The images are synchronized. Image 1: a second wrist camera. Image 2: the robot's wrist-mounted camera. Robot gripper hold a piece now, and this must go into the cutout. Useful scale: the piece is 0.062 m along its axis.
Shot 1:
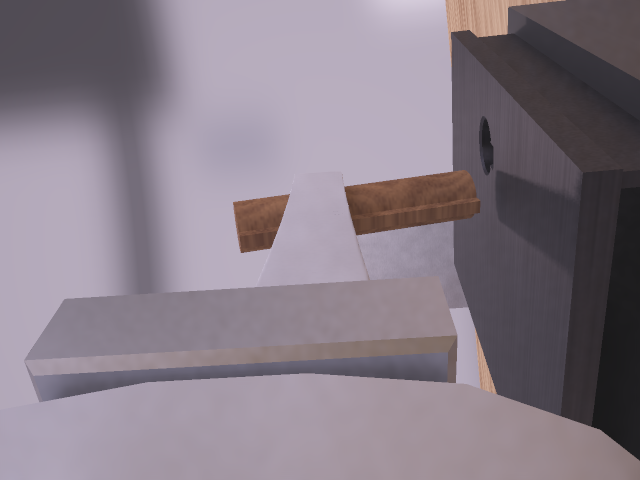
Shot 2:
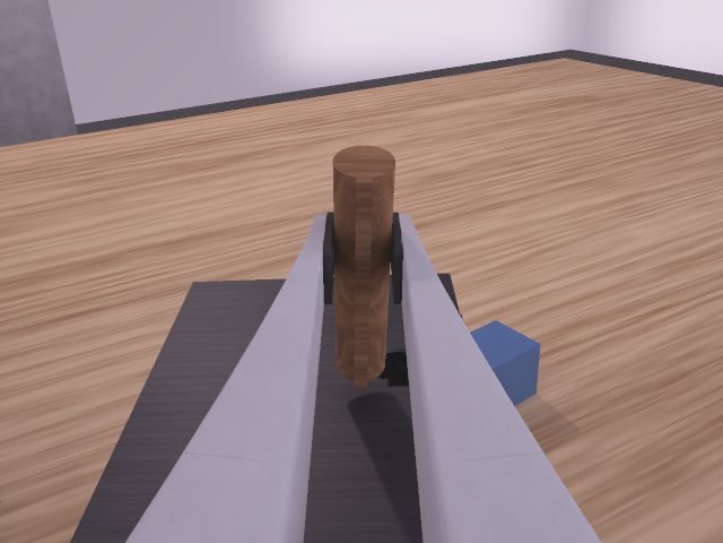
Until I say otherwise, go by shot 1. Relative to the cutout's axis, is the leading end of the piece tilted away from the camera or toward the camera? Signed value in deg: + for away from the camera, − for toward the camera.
14
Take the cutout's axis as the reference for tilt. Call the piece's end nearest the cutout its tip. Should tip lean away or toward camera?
toward
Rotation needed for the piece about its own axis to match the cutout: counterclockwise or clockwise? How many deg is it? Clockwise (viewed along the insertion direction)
0 degrees
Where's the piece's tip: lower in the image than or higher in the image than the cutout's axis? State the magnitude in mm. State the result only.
Lower, 12.5 mm
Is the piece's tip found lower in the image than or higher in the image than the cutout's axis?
Lower
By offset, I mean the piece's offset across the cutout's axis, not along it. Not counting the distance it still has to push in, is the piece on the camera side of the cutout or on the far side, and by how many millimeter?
On the camera side, 3.7 mm.
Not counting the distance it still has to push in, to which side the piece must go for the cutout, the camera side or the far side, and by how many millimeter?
To the far side, 3.7 mm.
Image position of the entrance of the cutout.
(485,145)
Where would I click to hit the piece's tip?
(466,194)
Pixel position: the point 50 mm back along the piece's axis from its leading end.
(283,220)
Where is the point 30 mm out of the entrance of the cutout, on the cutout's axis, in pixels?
(375,156)
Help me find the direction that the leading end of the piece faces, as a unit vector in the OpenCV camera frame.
[0.98, -0.15, 0.16]
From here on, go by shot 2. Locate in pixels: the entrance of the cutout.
(397,364)
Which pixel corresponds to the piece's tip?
(360,362)
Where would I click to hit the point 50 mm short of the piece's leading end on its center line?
(363,207)
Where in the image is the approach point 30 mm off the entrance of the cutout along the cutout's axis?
(395,268)
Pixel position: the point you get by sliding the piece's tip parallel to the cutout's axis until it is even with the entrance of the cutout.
(361,383)
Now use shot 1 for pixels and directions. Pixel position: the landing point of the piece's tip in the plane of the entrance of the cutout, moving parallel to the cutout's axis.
(491,192)
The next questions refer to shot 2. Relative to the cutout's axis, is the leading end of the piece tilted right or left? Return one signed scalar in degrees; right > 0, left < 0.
-3
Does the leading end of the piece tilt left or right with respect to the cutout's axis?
Left
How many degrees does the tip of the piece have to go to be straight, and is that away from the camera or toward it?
14°, toward the camera
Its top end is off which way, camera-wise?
Toward the camera.
